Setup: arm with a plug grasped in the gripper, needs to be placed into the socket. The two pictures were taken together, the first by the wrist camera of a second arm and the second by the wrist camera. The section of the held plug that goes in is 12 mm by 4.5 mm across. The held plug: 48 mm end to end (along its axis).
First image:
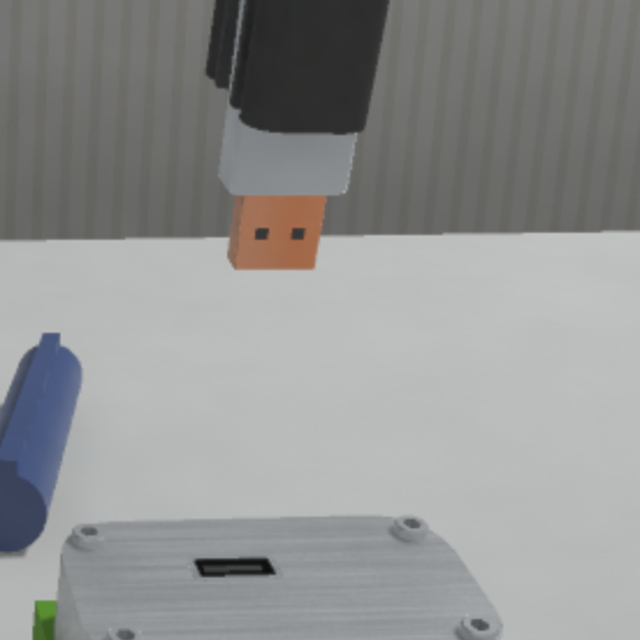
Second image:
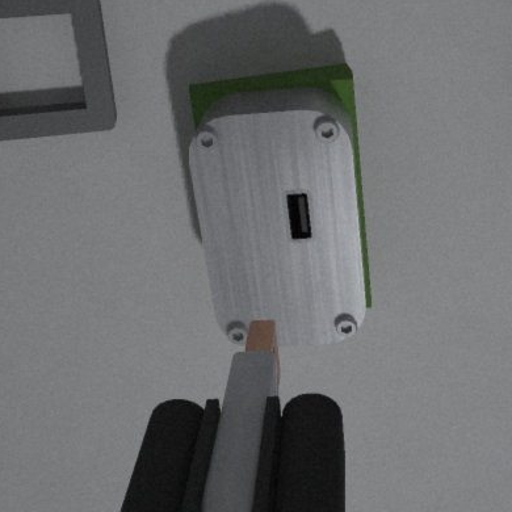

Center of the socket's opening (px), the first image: (234, 567)
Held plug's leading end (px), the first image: (270, 263)
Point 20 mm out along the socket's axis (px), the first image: (250, 461)
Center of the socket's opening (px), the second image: (299, 216)
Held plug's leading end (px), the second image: (265, 347)
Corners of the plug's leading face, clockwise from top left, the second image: (250, 319), (275, 318), (280, 373), (256, 374)
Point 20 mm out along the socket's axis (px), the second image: (294, 258)
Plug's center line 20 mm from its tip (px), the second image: (253, 425)
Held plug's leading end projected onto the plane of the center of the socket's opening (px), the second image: (287, 208)
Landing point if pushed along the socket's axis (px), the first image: (223, 577)

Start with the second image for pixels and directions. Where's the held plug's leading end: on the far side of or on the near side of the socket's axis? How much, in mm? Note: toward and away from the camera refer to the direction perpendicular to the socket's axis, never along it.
2 mm to the near side

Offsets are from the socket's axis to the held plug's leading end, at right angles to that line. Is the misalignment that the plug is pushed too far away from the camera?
No

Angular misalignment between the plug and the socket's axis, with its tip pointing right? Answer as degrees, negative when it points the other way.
0

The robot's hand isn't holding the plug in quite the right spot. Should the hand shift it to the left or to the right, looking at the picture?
It should shift it to the right.

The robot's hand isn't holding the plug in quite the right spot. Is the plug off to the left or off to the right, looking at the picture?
It's off to the left.

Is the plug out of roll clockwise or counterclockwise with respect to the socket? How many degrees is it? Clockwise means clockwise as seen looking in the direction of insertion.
2 deg clockwise

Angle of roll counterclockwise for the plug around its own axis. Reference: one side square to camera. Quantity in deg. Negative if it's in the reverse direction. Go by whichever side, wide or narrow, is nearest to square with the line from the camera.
13
